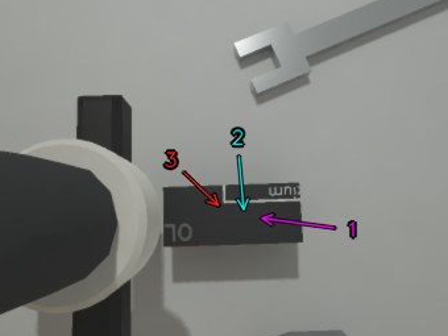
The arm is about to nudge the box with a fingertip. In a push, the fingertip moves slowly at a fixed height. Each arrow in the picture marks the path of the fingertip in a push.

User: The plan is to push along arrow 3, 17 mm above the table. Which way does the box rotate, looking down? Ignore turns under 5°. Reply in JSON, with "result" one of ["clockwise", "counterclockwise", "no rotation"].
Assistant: {"result": "counterclockwise"}
